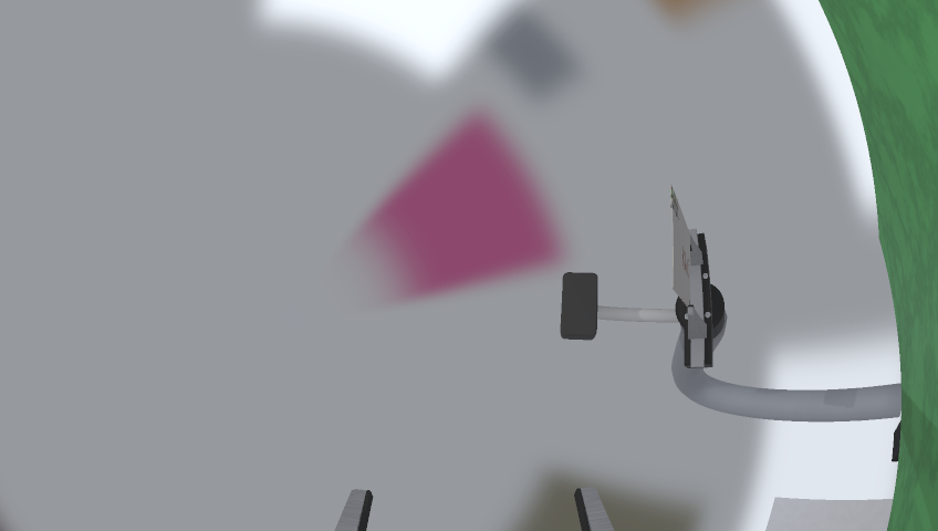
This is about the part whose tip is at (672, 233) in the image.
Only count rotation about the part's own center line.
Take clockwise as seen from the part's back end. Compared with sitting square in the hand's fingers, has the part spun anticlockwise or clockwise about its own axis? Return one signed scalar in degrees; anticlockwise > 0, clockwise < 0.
5.3
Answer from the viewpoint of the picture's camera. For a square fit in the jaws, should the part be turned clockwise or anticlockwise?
anticlockwise
